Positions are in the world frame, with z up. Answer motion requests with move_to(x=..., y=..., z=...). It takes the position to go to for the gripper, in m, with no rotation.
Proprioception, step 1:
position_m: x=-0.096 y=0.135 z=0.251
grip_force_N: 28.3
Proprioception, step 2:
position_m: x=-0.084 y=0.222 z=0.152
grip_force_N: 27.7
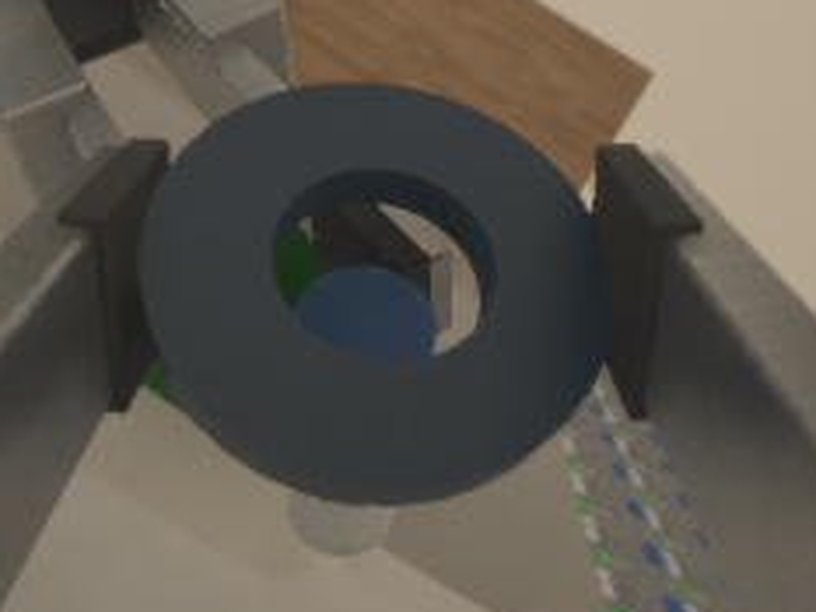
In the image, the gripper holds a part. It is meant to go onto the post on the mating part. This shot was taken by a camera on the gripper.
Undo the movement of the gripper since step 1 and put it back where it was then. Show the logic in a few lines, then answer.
Now at x=-0.084 y=0.222 z=0.152
Move by x=-0.012 y=-0.087 z=0.099
x: -0.084 - 0.012 = -0.096
y: 0.222 - 0.087 = 0.135
z: 0.152 + 0.099 = 0.251
Answer: move_to(x=-0.096, y=0.135, z=0.251)
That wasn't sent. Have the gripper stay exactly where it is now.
move_to(x=-0.084, y=0.222, z=0.152)
